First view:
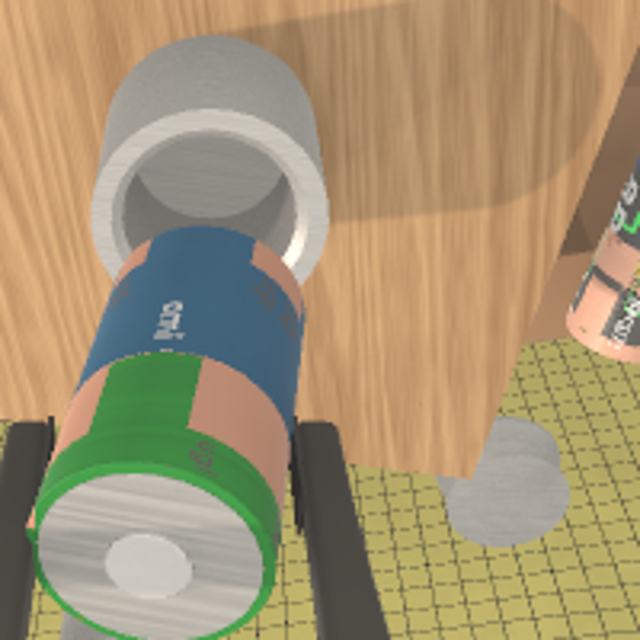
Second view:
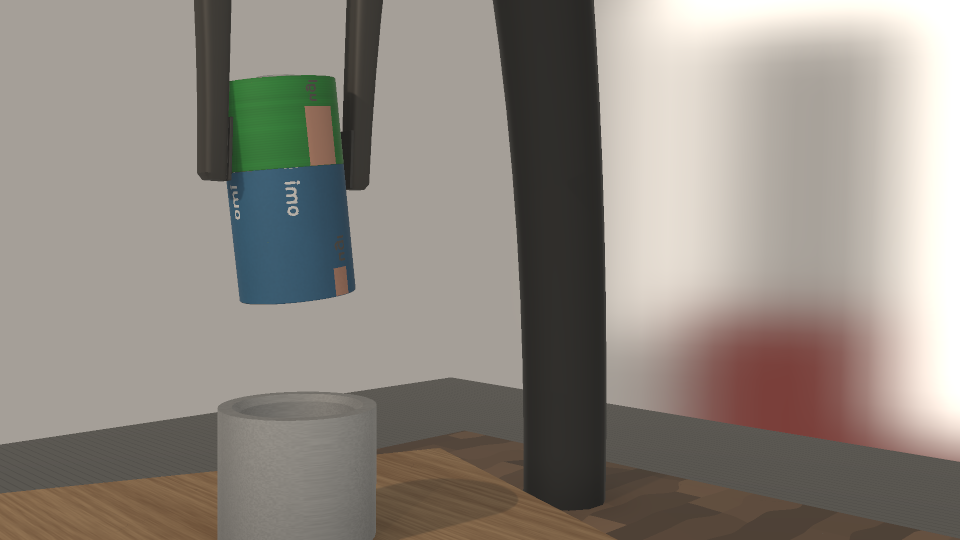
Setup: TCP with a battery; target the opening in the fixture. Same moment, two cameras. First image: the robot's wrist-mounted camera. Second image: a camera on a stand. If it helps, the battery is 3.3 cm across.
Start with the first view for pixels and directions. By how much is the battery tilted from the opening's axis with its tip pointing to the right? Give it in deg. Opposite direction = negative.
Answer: 6.8

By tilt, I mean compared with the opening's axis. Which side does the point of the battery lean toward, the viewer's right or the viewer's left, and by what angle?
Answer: The viewer's right, 6.8°
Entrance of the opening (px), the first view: (209, 223)
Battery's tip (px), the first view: (207, 312)
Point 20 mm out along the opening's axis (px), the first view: (208, 276)
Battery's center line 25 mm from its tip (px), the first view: (187, 399)
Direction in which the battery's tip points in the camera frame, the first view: [0.15, -0.62, 0.77]
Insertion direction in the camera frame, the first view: [0.03, -0.62, 0.79]
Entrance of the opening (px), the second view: (298, 405)
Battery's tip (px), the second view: (298, 295)
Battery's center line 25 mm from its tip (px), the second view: (289, 209)
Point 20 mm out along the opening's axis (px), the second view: (298, 336)
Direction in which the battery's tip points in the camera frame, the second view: [0.08, 0.99, 0.12]
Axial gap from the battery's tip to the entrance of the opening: 31.8 mm
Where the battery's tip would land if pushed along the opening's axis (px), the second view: (298, 405)
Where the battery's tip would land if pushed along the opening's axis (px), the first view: (209, 223)
